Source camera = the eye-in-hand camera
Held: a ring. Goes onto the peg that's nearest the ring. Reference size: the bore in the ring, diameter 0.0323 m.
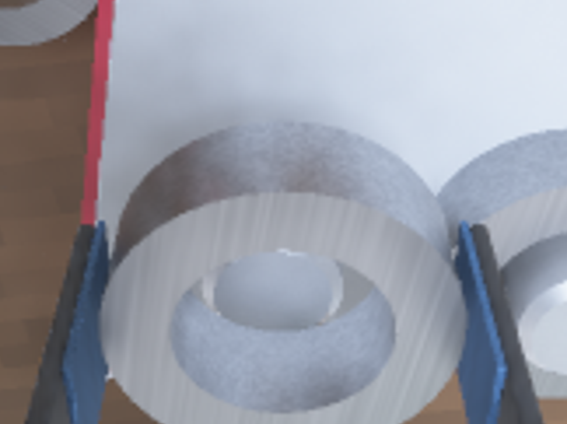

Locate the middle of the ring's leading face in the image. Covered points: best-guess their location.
[281, 258]
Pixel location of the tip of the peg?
[272, 296]
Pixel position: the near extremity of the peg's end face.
[272, 251]
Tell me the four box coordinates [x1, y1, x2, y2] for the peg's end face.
[213, 251, 331, 339]
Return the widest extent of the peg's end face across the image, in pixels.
119
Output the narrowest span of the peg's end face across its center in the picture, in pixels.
87
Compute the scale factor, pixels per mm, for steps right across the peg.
6.0
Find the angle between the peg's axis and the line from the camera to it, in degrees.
44
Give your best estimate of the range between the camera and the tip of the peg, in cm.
16.2 cm
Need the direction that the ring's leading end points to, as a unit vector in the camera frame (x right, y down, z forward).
[-0.01, -0.53, 0.85]
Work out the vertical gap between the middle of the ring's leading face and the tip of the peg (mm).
3
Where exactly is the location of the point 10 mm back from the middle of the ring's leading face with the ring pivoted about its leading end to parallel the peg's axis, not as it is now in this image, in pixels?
[282, 303]
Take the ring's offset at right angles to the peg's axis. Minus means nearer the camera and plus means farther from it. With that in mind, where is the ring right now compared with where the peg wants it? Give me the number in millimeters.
-12 mm
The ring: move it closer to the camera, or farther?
Farther
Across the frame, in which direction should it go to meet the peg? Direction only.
left
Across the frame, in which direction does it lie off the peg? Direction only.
right
